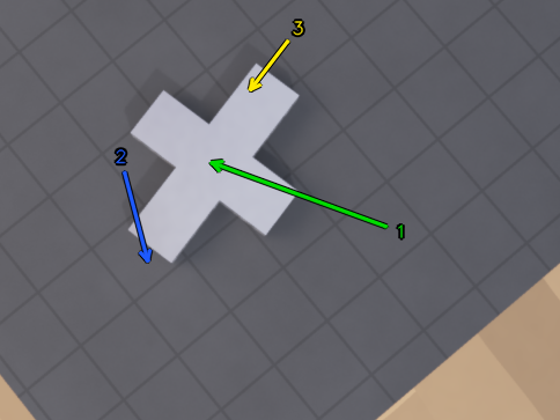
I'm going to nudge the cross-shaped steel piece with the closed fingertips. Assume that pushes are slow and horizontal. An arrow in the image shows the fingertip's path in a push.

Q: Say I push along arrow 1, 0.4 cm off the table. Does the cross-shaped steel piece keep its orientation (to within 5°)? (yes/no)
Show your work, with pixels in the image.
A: The push goes from (386, 226) to (212, 162).
In the image, it goes mostly left.
The center of mass is at (214, 163).
The push's line passes through the center of mass.
Pushing left, through the center of mass, slides it with almost no turn.
Answer: yes
